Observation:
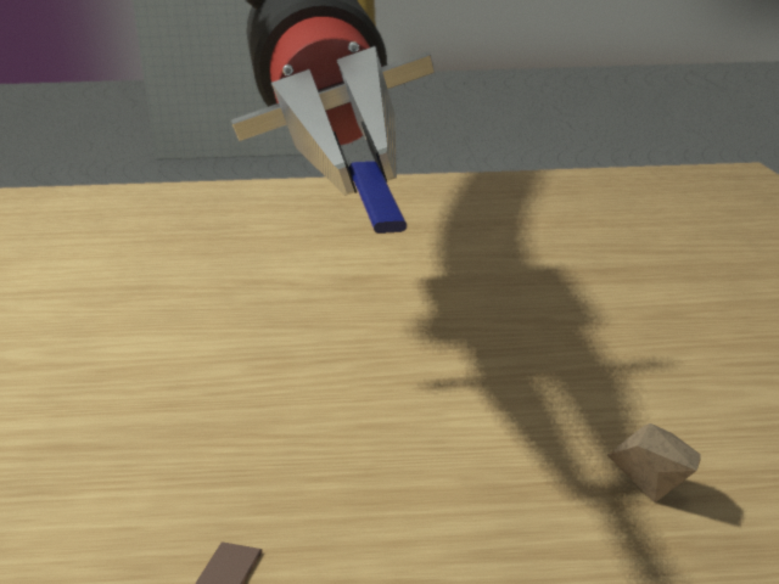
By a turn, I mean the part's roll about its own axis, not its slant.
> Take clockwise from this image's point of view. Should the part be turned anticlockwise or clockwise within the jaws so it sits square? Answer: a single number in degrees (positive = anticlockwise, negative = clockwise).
17
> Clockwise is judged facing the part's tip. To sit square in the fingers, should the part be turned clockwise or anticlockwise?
Anticlockwise
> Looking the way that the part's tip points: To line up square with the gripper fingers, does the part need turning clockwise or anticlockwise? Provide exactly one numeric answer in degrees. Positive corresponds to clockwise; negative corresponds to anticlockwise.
17
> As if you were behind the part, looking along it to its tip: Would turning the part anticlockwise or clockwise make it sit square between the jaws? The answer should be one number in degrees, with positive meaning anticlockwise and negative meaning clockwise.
-17
